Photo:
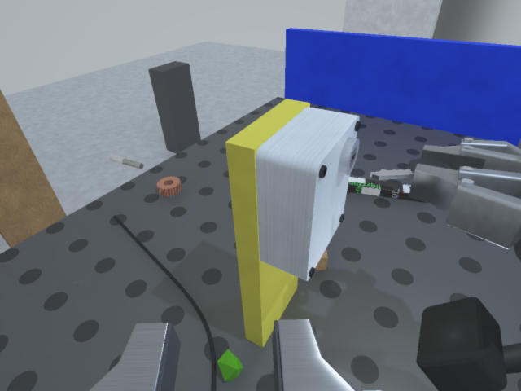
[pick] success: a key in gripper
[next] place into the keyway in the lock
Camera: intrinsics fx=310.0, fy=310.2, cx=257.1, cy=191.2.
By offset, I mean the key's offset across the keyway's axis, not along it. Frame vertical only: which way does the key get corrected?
Toward the top
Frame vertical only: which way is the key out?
Toward the bottom
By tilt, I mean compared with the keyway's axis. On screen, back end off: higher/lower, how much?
Higher, 17°
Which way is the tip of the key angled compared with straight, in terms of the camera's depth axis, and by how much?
Toward the camera, 29°
